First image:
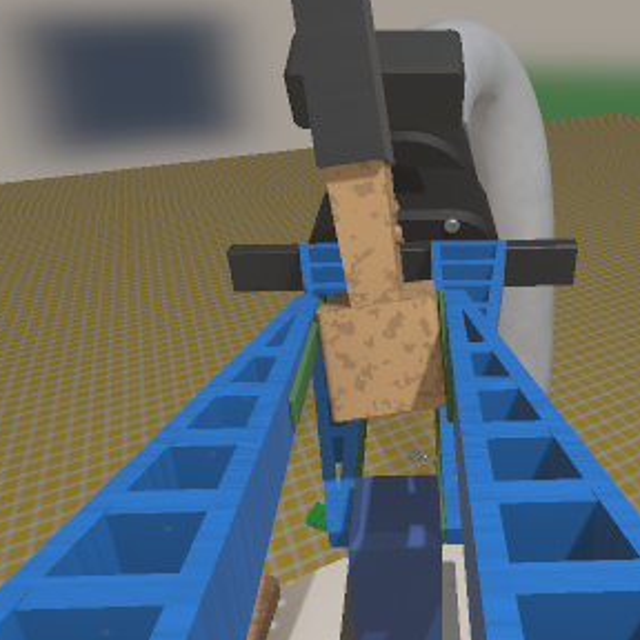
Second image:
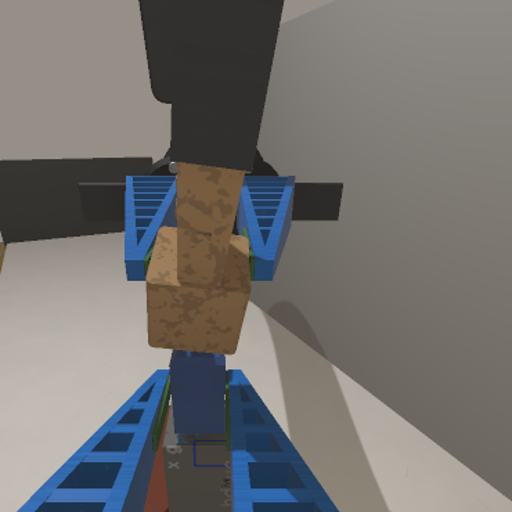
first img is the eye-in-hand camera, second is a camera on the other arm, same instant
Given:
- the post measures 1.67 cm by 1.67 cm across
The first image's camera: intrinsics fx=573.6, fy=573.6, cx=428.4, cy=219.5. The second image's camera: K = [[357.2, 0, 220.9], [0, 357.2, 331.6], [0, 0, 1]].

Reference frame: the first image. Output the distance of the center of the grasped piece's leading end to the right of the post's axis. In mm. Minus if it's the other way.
0.5

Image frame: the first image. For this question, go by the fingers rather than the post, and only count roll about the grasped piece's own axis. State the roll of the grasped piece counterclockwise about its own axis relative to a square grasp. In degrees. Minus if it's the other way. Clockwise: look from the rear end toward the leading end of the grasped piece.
-1

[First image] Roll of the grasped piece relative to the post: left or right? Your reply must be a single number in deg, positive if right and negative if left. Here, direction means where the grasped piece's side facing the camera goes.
0

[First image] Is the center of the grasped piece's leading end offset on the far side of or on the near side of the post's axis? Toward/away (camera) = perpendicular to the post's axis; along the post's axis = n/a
Far side

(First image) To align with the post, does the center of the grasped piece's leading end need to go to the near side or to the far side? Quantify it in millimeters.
Near side, 12.4 mm

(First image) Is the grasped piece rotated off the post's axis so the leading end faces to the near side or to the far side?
Near side

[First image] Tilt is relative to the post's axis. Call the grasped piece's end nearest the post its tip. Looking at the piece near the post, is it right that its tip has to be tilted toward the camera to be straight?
No

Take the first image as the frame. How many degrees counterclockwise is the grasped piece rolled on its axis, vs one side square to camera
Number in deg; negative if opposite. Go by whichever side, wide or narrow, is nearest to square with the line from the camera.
-6
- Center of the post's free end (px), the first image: x=396, y=502
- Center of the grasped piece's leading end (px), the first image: x=394, y=394
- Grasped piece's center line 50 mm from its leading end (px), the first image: x=357, y=145
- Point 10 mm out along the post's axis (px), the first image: x=394, y=460
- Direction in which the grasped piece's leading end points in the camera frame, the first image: [0.14, 0.99, 0.05]
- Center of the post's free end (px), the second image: x=198, y=345
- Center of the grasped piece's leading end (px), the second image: x=195, y=320
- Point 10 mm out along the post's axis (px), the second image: x=197, y=317
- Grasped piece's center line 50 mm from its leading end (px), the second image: x=217, y=105
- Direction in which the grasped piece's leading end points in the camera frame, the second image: [-0.13, 0.68, 0.73]
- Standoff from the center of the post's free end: 15.0 mm
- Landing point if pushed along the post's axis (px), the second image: x=196, y=367
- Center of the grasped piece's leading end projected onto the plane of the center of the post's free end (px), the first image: x=396, y=453

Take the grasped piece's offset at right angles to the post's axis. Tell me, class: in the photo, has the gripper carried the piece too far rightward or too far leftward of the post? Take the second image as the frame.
It has carried it too far leftward.

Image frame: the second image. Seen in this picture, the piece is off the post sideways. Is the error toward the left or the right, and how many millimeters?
Toward the left, 0.7 mm
